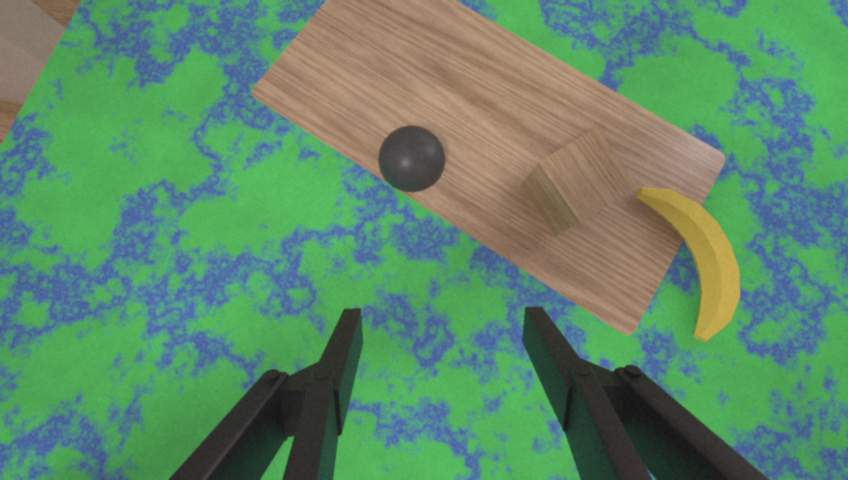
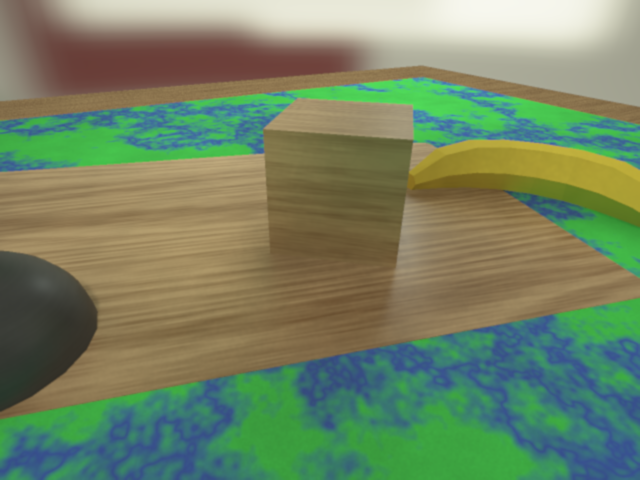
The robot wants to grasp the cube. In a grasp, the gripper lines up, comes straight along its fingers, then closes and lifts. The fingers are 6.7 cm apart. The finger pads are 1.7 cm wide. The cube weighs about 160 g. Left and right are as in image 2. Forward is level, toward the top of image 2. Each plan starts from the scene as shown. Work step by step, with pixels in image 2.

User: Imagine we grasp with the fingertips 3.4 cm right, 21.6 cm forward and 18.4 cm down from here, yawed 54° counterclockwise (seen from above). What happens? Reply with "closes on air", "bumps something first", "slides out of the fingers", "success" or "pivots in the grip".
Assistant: Open fingertips: [384, 135] and [431, 173]
Their height above the table: 3.7 cm
Way in: clear.
The fingers overlap it by 1.4 cm from their tips.
They meet a corner or a slope.
That's too steep for friction to hold.
Answer: slides out of the fingers

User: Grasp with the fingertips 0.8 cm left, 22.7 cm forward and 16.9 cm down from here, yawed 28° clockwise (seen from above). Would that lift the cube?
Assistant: Open fingertips: [276, 123] and [383, 114]
Their height above the table: 5.2 cm
Way in: clear.
The fingers overlap it by 1.8 cm from their tips.
They meet a corner or a slope.
That's too steep for friction to hold.
Answer: No.
